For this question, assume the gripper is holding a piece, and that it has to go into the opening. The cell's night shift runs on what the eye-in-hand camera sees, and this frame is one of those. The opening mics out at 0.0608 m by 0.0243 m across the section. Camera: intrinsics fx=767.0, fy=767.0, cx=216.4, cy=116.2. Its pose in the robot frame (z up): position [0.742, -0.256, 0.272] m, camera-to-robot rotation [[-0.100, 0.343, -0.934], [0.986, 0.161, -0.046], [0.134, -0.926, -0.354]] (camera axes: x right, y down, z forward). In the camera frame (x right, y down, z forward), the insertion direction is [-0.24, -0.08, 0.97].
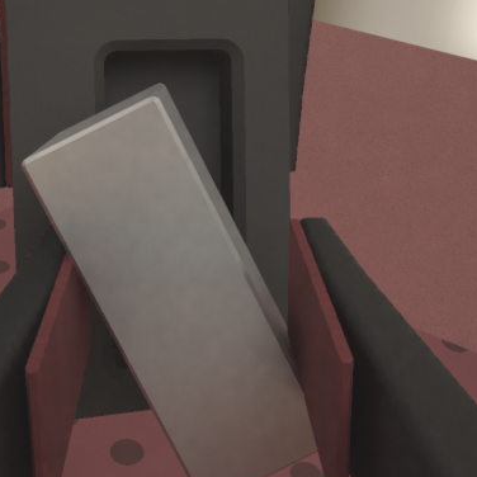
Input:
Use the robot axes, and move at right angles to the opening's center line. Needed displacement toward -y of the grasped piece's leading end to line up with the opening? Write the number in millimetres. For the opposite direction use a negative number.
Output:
1.3

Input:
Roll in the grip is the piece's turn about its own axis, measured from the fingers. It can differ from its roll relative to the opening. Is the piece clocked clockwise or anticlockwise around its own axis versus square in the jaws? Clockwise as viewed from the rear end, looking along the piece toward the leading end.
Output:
Anticlockwise

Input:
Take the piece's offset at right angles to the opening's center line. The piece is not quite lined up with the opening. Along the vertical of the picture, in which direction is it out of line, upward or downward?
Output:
Downward

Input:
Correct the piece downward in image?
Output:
No

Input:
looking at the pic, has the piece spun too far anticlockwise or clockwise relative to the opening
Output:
anticlockwise

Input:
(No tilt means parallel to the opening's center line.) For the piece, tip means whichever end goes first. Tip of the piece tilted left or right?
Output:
Right

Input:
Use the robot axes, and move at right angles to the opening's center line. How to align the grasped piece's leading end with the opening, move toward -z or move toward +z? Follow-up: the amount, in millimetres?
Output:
+z, 5.5 mm

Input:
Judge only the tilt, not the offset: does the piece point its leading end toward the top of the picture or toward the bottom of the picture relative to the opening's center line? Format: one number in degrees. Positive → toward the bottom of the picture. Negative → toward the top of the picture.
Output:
-1

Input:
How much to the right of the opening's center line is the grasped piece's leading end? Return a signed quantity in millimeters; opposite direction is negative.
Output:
0.4

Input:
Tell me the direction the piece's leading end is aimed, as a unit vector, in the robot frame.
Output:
[-0.96, -0.10, -0.26]

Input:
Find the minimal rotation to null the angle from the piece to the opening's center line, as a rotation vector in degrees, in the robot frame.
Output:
[-3, -3, 11]
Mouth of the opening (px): (174, 211)
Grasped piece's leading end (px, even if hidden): (181, 248)
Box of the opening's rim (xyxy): [104, 49, 238, 374]
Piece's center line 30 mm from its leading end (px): (181, 306)
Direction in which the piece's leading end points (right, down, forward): [-0.04, -0.10, 0.99]
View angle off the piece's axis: 16 degrees
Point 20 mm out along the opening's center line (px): (196, 236)
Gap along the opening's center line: 5.4 mm
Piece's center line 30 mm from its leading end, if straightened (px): (221, 300)
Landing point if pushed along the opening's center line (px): (176, 241)
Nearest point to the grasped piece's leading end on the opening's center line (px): (179, 217)
